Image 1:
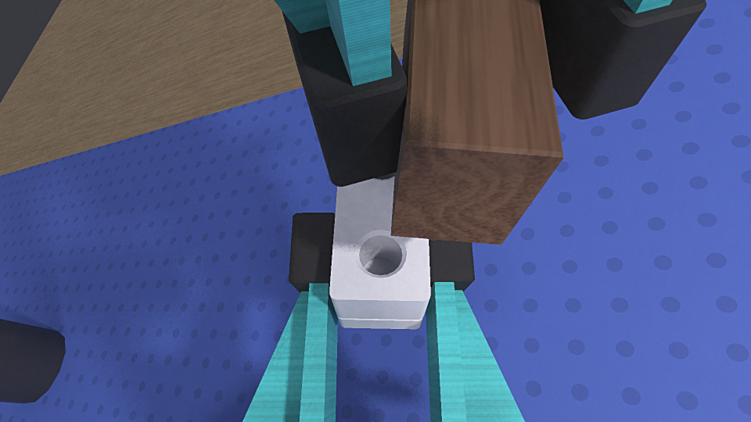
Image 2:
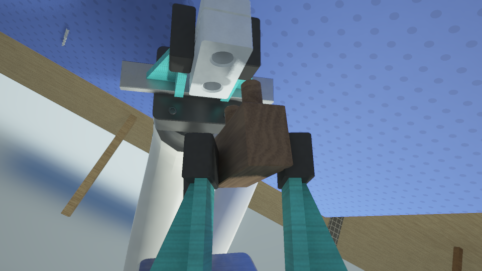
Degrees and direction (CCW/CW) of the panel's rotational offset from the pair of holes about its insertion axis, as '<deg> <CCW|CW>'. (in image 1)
3 CW

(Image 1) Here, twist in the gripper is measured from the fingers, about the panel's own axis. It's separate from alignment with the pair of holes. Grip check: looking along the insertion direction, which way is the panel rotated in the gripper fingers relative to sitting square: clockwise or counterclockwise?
Clockwise

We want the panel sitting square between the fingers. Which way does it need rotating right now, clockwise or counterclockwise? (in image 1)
It needs rotating counterclockwise, by 21°.

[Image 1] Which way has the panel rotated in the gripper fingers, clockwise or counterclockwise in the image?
Clockwise

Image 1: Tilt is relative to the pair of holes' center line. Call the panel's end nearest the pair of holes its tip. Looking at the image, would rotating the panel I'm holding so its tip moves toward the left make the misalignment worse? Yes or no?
Yes

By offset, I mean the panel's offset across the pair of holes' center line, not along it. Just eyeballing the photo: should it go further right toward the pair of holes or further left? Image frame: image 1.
It should go further left.

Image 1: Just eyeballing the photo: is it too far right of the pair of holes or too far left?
It's too far right.

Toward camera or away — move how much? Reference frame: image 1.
2.7 mm toward the camera.

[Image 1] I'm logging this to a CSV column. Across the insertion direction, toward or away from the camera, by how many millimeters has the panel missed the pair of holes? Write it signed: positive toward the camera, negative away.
-2.7

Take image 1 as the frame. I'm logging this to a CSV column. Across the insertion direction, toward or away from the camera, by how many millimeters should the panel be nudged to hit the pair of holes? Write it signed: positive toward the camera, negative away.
2.7
